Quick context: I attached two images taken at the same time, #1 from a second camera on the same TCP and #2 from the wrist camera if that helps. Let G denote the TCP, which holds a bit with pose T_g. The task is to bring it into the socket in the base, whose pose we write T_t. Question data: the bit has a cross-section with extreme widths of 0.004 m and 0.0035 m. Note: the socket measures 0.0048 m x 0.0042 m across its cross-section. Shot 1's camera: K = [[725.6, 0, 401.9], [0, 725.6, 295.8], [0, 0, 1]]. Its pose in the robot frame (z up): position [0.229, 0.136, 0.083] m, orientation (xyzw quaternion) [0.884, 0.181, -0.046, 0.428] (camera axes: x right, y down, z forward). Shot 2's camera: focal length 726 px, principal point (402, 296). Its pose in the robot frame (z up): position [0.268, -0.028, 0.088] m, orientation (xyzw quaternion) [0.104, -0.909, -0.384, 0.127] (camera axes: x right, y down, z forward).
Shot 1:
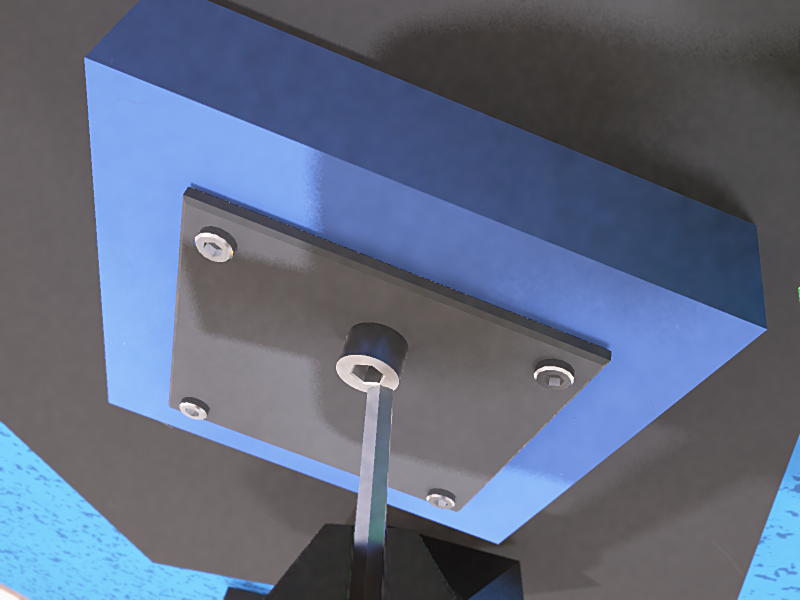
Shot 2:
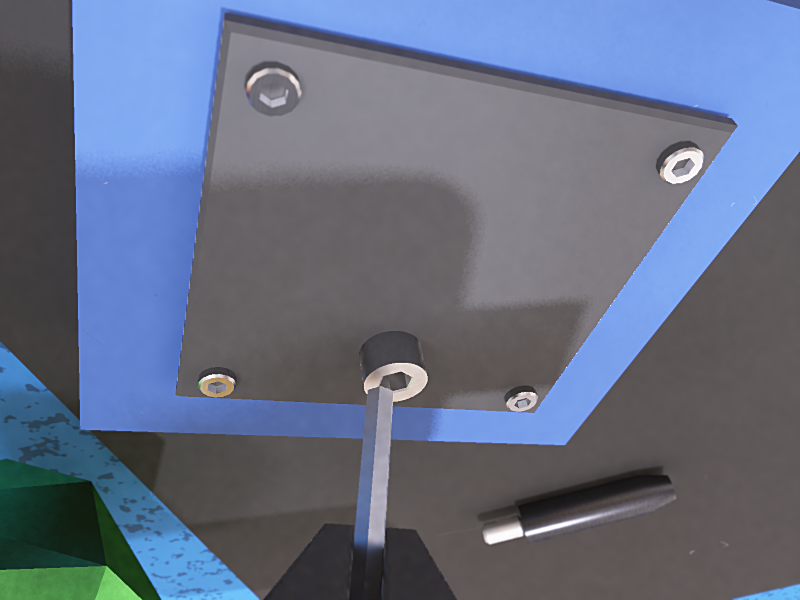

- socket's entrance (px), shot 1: (367, 374)
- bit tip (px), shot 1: (380, 391)
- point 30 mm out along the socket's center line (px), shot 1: (297, 586)
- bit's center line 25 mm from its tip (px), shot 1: (367, 571)
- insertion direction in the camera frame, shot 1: [0.24, -0.74, 0.63]
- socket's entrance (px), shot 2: (395, 382)
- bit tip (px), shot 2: (380, 393)
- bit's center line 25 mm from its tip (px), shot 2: (367, 571)
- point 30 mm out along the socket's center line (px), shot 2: (433, 593)
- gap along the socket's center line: 1.9 mm
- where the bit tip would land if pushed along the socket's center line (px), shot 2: (378, 382)
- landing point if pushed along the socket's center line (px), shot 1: (384, 380)
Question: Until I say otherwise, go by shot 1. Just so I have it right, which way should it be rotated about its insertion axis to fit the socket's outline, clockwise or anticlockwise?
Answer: Clockwise
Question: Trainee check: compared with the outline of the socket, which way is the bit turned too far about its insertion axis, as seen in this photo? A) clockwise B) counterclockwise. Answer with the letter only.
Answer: B
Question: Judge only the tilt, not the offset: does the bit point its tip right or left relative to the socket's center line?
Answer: left
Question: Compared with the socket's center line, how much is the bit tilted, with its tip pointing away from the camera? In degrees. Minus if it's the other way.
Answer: +4
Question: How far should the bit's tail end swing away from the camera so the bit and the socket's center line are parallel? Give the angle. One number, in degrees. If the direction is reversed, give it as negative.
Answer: +4
